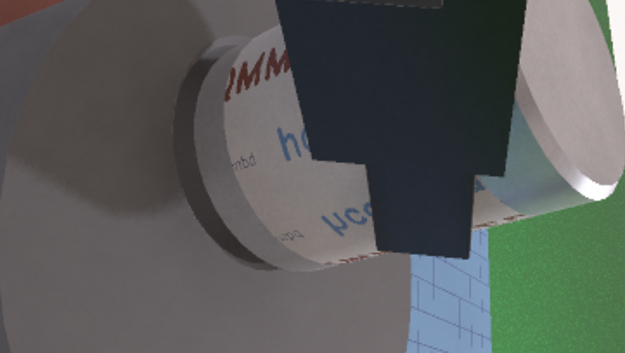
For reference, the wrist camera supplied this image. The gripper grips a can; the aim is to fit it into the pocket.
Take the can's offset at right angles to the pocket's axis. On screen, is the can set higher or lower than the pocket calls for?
lower

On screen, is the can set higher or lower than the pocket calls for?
lower

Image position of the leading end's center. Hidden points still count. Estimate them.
[286, 155]

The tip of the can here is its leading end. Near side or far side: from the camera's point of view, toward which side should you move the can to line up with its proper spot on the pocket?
Far side

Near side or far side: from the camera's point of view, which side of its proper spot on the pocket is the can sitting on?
Near side

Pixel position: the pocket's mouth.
[263, 150]

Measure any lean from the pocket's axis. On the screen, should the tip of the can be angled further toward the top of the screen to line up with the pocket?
Yes

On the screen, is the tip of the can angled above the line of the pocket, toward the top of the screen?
No

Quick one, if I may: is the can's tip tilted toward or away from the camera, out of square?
Away

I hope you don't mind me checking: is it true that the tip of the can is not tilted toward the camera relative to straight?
Yes

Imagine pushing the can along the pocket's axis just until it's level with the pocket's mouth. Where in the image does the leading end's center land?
[244, 164]

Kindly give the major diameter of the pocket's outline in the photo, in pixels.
223

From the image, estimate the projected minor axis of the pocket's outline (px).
143

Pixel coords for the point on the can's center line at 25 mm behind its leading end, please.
[365, 126]

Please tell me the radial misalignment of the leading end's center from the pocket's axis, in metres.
0.0093
